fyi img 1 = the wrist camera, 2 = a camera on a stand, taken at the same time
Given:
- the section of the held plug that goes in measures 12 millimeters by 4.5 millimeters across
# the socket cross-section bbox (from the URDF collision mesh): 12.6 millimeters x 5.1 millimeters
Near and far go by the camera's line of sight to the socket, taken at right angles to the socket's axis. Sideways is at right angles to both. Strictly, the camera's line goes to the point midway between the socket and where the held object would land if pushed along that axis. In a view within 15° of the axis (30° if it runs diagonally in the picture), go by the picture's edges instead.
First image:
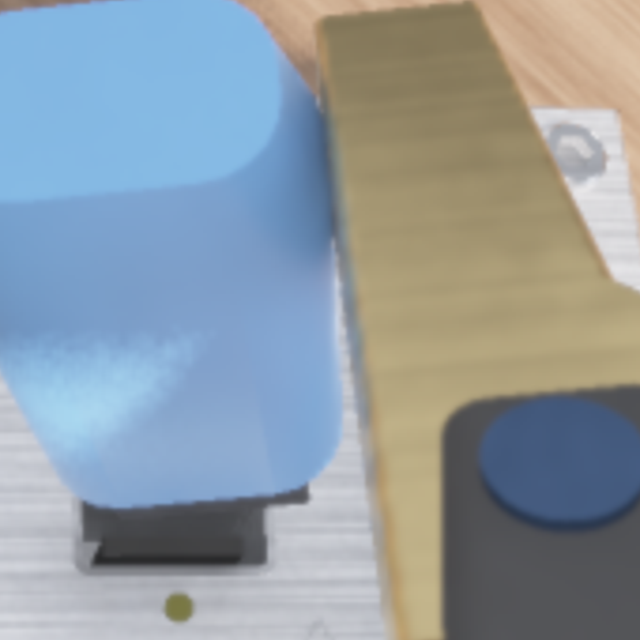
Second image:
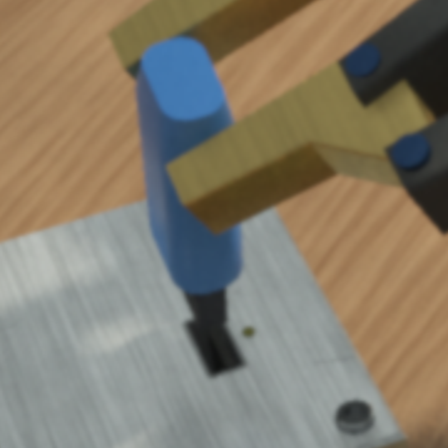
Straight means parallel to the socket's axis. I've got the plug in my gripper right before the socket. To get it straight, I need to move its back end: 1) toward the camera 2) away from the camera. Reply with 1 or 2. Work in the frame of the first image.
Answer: 2
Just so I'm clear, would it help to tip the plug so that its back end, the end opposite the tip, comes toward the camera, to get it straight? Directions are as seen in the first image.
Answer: No
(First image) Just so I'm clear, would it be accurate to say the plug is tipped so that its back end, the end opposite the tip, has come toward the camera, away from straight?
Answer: Yes
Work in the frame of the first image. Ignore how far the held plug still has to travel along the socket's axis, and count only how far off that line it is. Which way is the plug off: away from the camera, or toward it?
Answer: away
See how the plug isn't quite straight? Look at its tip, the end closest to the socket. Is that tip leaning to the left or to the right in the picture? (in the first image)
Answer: Right
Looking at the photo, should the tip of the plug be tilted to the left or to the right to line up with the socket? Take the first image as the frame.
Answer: To the left.
